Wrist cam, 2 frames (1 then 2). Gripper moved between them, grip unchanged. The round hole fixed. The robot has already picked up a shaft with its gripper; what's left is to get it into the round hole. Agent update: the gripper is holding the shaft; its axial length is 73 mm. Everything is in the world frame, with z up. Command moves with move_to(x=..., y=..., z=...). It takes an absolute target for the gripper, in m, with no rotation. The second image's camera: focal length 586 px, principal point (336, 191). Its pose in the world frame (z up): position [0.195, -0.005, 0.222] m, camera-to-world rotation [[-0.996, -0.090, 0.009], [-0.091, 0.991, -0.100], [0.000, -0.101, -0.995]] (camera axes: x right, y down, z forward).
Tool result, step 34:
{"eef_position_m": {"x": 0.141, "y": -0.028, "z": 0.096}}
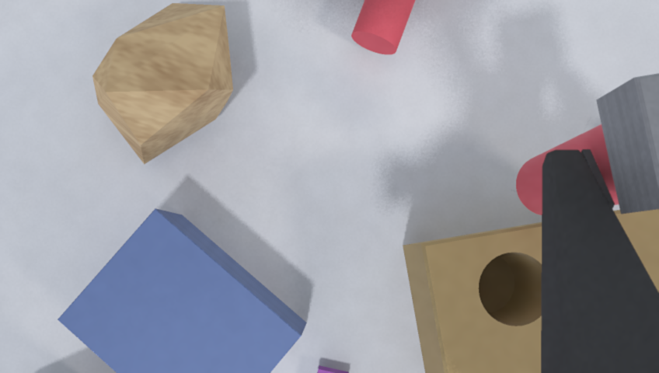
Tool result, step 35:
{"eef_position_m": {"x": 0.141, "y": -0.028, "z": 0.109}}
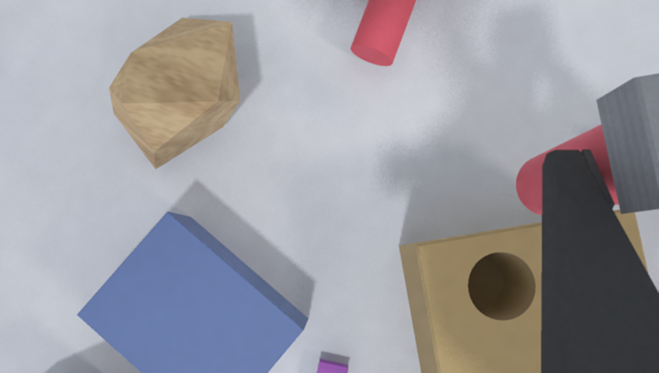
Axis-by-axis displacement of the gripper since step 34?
{"x": 0.000, "y": 0.000, "z": 0.013}

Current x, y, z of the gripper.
{"x": 0.141, "y": -0.028, "z": 0.109}
